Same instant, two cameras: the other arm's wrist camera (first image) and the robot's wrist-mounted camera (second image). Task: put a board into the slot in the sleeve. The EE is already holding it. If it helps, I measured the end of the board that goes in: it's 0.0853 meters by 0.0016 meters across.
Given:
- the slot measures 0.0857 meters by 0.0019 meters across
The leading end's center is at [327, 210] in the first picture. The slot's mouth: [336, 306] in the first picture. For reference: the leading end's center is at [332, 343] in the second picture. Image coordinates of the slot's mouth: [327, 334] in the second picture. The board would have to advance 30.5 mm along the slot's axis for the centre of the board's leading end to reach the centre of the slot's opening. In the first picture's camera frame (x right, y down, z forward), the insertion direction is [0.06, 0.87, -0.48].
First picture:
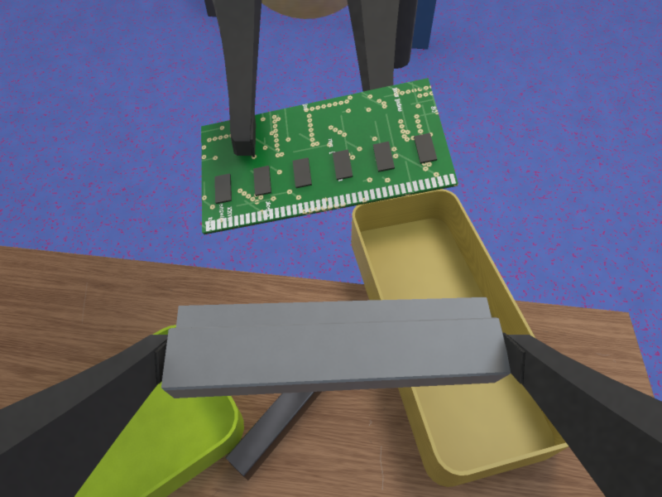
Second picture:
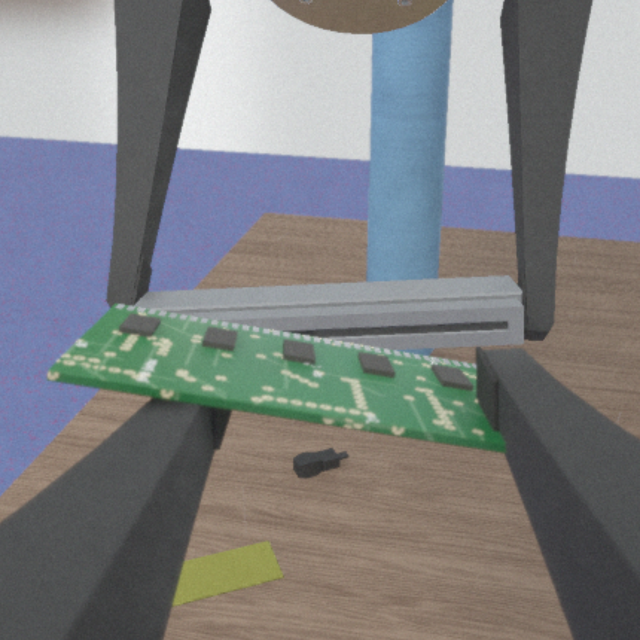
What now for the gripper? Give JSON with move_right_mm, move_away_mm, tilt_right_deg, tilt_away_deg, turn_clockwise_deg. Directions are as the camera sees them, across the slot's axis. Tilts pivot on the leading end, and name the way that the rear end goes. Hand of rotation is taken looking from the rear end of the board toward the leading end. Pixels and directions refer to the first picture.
{"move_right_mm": 1.1, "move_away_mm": 8.2, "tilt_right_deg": 4, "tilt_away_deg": 5, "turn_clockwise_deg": -14}

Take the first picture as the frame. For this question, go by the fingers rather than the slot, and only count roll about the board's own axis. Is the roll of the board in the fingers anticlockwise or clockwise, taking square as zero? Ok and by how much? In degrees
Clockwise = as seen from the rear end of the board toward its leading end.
13 degrees clockwise
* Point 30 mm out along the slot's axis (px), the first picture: [331, 224]
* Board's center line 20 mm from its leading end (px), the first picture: [320, 159]
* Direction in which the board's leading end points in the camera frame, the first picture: [0.13, 0.90, -0.41]
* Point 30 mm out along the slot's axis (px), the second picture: [325, 382]
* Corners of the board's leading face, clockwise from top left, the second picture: [126, 304], [530, 373], [528, 380], [124, 312]
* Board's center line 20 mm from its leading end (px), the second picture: [339, 373]
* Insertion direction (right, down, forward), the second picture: [0.00, -0.16, 0.99]
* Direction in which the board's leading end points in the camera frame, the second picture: [-0.08, -0.08, 0.99]
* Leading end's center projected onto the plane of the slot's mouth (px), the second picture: [333, 300]
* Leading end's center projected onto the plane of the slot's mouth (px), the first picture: [332, 297]

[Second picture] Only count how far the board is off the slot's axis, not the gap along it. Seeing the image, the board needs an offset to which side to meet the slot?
The left

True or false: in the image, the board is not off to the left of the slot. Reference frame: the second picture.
True

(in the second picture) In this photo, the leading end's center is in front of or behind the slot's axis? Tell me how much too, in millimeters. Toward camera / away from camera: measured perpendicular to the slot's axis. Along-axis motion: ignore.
8 mm in front

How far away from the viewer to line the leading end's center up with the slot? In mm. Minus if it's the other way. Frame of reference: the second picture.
8
